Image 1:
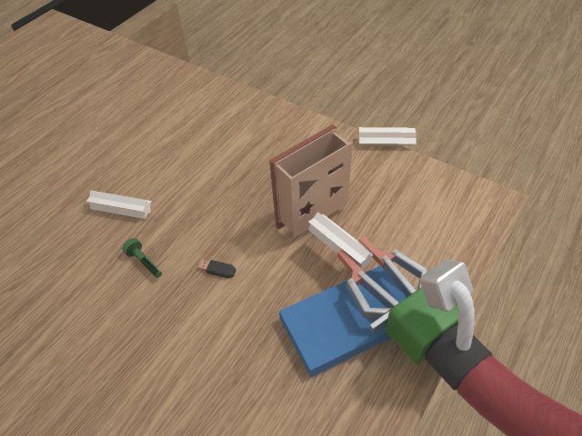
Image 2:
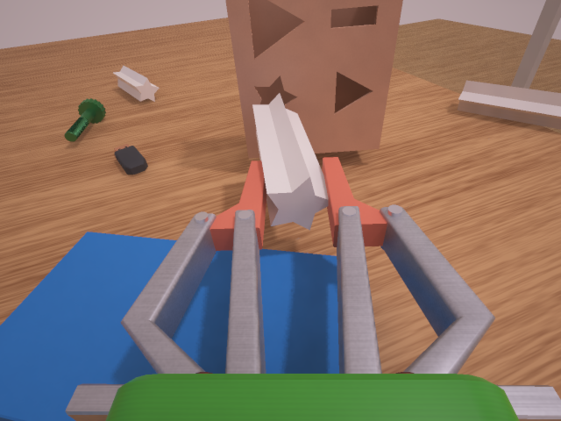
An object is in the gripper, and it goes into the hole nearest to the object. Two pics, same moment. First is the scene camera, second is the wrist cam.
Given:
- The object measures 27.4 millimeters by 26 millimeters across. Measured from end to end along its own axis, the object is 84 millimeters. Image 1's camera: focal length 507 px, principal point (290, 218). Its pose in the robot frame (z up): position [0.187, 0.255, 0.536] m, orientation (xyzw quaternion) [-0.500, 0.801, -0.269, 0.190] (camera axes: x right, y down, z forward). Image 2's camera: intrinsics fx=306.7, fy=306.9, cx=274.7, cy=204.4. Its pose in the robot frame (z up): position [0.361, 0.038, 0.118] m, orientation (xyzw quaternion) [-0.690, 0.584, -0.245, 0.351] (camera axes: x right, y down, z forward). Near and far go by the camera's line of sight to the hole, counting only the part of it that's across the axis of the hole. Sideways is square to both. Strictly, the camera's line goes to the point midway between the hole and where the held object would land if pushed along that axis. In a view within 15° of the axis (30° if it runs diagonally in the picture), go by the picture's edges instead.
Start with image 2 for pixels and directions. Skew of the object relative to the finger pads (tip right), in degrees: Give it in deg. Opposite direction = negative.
-8
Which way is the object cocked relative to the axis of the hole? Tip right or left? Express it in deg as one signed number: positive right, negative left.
-6
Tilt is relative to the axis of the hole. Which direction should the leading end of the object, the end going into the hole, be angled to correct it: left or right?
right
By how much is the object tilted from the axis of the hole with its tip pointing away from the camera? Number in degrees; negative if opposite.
-1
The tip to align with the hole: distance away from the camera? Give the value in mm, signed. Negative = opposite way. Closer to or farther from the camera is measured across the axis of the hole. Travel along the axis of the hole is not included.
-3.9
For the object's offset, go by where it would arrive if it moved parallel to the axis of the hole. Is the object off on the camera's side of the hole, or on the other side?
the other side
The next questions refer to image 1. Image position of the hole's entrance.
(306, 209)
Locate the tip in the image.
(315, 220)
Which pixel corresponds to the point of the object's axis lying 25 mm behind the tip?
(329, 232)
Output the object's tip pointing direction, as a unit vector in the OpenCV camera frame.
[-0.69, -0.56, 0.46]
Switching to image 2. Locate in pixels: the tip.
(273, 116)
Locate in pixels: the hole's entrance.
(274, 98)
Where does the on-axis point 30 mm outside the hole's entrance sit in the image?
(275, 118)
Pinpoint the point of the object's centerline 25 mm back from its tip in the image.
(279, 136)
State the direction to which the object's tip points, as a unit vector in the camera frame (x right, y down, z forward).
[-0.12, -0.64, 0.76]
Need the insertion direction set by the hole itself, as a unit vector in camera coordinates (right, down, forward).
[-0.02, -0.63, 0.77]
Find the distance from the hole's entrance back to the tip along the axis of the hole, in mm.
17.8
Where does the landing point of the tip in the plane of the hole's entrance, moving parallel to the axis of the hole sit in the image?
(273, 105)
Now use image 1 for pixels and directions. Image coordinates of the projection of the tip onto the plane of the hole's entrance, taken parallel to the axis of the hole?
(305, 211)
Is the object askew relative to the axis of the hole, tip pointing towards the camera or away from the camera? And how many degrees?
3° towards
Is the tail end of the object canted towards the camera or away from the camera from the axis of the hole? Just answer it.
away
